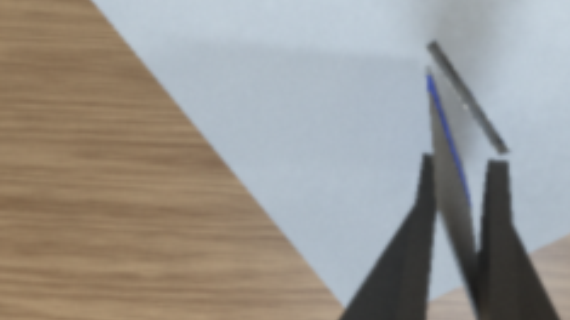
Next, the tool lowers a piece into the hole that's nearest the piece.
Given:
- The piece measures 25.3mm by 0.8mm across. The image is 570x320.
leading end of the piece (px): [447, 124]
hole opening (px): [468, 100]
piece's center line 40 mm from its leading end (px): [462, 263]
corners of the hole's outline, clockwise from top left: [425, 46], [435, 41], [509, 150], [499, 155]
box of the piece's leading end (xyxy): [425, 66, 467, 179]
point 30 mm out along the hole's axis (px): [465, 193]
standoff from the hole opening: 2.1 mm
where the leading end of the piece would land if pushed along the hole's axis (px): [447, 118]
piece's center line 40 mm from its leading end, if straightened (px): [436, 266]

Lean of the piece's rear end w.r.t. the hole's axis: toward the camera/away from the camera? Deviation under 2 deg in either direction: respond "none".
none

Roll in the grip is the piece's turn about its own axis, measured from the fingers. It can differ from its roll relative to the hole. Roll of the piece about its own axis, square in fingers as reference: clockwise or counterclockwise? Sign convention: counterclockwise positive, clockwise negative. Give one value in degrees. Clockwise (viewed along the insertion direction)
21

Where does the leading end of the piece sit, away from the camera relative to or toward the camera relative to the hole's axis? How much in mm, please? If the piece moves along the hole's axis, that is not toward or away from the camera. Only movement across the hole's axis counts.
away, 4.2 mm

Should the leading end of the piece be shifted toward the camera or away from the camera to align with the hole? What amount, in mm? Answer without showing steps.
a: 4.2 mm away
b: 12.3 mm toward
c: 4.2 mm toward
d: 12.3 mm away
c

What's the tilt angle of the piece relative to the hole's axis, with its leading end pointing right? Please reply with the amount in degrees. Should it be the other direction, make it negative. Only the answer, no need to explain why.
-5

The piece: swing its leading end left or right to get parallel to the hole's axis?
right

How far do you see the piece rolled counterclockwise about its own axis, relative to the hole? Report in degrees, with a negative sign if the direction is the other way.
-15
